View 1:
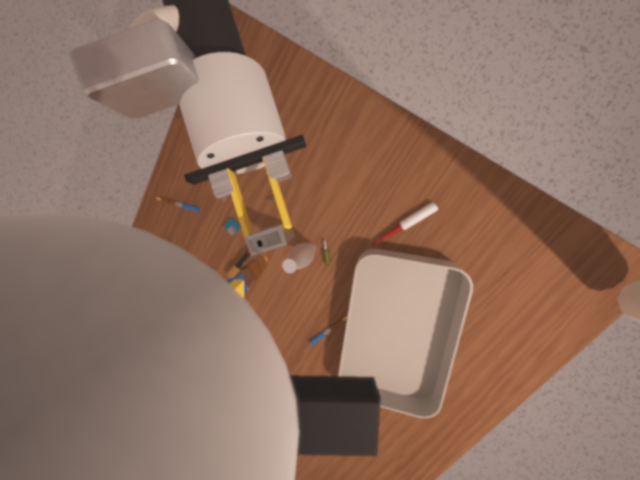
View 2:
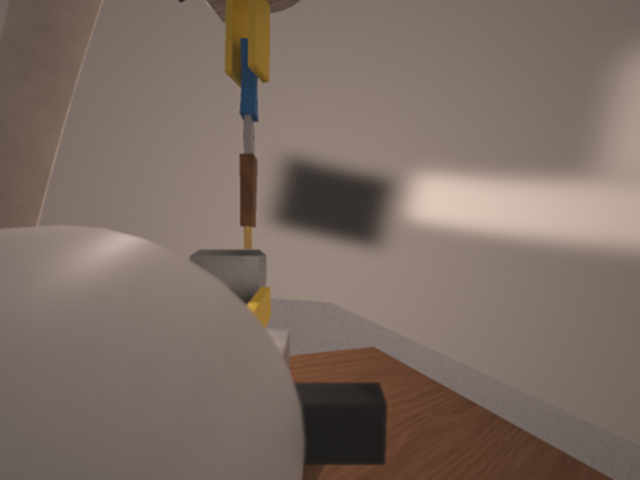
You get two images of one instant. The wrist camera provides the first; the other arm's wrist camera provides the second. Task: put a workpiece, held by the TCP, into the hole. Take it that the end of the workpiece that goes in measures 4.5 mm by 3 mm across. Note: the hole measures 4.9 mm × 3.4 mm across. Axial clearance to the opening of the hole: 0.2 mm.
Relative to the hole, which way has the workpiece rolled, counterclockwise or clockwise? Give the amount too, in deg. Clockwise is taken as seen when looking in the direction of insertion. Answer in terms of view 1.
Unclear from this view: somewhere between 5 degrees clockwise and 30 degrees counterclockwise. I'd look again from closer, or from another side.
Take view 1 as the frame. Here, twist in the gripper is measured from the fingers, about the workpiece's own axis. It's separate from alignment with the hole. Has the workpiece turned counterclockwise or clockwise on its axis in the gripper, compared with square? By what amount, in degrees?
Hard to tell from this view: probably between 9 degrees counterclockwise and 43 degrees counterclockwise. I'd look again from closer, or from another side.
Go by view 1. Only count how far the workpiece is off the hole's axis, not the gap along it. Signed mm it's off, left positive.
-3.1 mm
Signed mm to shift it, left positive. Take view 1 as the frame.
3.1 mm
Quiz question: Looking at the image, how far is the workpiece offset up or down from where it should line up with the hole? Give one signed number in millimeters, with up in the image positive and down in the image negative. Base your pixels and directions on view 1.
-9.6 mm
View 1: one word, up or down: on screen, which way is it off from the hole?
down
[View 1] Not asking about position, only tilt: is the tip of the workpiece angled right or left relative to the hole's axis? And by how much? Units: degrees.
0 degrees
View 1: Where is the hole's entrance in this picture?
(259, 243)
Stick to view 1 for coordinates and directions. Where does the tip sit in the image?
(264, 258)
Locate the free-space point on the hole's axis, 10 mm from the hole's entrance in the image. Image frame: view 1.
(255, 246)
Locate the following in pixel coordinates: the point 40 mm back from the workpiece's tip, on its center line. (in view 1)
(248, 274)
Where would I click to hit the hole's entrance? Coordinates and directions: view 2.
(240, 249)
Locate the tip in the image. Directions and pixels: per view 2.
(248, 249)
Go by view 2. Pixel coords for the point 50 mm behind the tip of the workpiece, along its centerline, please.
(249, 133)
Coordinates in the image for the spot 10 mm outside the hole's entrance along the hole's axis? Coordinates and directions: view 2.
(241, 223)
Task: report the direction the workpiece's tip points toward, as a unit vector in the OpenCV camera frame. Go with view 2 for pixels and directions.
[0.00, 1.00, -0.04]
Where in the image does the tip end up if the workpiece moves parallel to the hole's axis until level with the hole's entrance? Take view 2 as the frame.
(248, 249)
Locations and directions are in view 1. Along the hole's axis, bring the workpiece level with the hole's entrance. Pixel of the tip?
(264, 258)
